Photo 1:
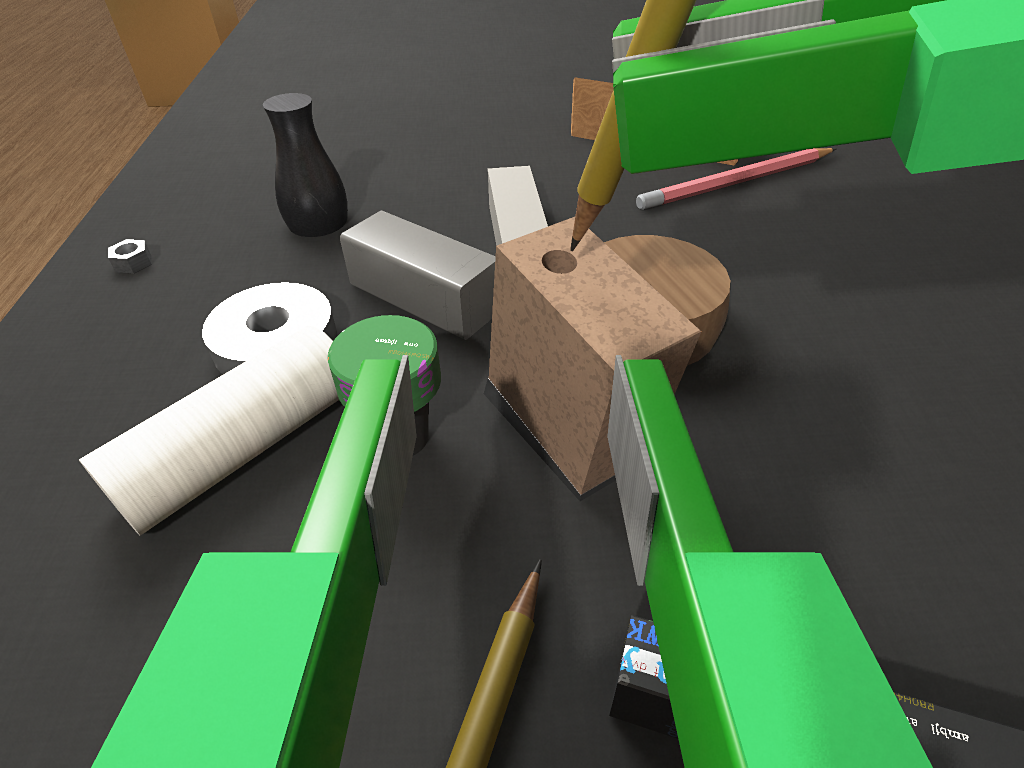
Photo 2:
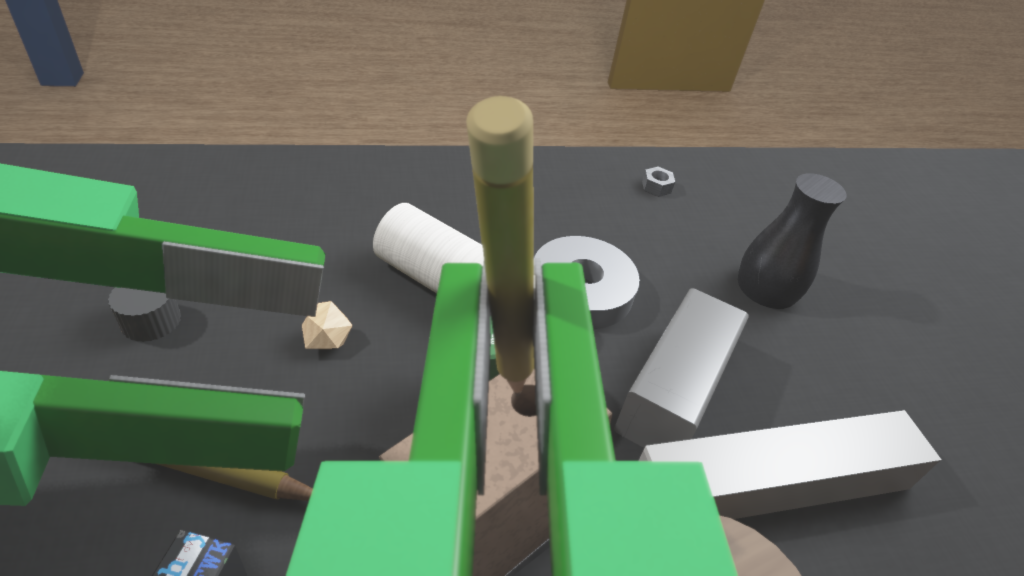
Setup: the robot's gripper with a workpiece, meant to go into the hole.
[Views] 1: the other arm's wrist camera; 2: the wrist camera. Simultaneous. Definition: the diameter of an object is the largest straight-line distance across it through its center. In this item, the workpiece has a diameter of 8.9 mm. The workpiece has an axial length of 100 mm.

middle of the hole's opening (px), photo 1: (559,261)
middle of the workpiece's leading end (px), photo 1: (571,250)
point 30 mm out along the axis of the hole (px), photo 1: (574,168)
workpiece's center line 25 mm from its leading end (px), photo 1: (601,174)
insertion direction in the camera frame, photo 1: [-0.06, 0.62, 0.78]
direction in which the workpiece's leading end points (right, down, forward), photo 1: [-0.22, 0.57, 0.79]
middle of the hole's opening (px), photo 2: (529,400)
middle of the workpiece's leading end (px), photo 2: (517,394)
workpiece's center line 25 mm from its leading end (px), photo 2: (515,354)
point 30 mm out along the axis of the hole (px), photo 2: (532,335)
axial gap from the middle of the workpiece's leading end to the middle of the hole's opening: 7.2 mm
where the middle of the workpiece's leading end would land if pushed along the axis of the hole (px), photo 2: (517,408)
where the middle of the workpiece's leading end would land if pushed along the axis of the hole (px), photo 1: (568,270)
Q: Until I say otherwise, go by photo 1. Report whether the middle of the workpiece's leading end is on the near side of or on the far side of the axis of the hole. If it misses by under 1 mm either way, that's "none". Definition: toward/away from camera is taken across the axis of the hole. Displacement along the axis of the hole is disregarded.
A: near side
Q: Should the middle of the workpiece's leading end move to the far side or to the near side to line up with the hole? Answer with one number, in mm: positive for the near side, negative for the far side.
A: -3.1
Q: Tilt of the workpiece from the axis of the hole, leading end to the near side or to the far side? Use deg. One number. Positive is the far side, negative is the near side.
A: 1
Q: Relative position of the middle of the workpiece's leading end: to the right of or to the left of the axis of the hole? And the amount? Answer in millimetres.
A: right, 2.9 mm
